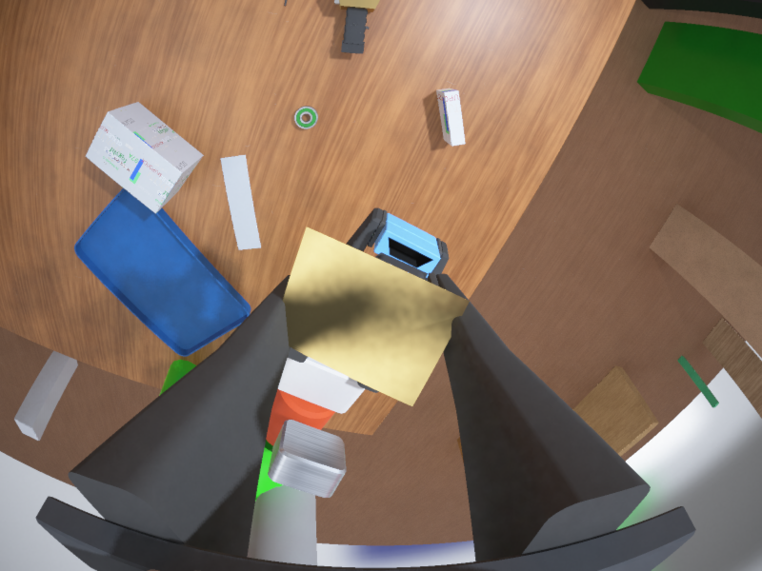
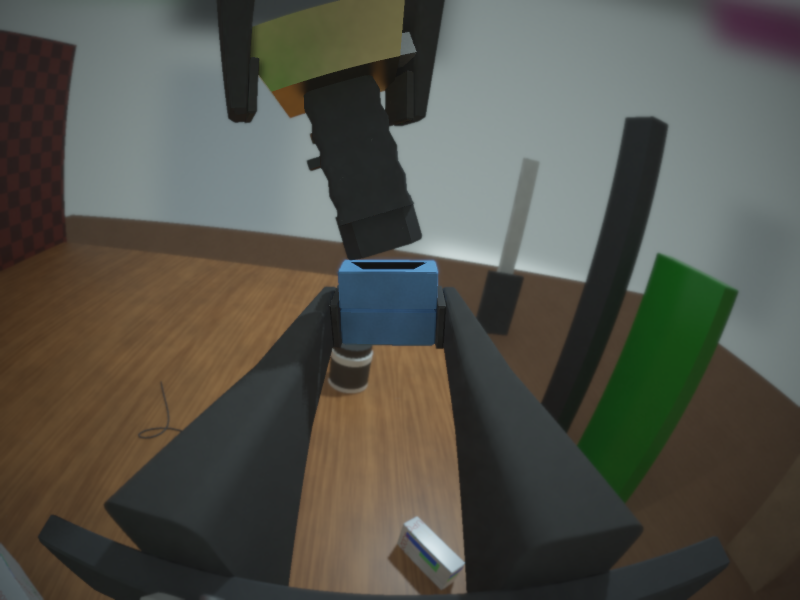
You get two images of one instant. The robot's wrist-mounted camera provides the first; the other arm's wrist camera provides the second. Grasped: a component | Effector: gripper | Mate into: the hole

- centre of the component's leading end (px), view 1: (401, 269)
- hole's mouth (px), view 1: (407, 255)
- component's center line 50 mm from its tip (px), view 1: (375, 303)
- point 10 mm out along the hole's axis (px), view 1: (407, 265)
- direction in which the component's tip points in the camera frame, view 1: [0.21, -0.25, 0.94]
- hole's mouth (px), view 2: (388, 265)
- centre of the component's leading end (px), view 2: (386, 250)
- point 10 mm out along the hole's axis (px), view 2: (388, 232)
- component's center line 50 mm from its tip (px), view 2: (337, 84)
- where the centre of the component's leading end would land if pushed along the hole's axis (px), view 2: (386, 270)
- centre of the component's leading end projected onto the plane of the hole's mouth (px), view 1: (401, 263)
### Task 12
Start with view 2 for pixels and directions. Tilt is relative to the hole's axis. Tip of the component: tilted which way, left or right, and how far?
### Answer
16° to the right
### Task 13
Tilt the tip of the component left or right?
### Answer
Left
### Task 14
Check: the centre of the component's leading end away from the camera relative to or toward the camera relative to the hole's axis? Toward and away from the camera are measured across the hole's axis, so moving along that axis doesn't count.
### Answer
toward
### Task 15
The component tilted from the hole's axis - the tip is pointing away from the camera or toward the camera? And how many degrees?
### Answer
toward, 10 deg
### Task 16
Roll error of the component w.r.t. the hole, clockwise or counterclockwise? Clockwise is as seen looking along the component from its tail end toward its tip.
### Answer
counterclockwise
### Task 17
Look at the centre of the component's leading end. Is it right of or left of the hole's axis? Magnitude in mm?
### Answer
left, 0.5 mm
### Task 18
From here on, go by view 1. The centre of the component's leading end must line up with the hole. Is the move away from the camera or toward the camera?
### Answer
toward
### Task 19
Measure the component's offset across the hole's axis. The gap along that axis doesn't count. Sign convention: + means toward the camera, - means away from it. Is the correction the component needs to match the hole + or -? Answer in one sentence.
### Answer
The correction is +.
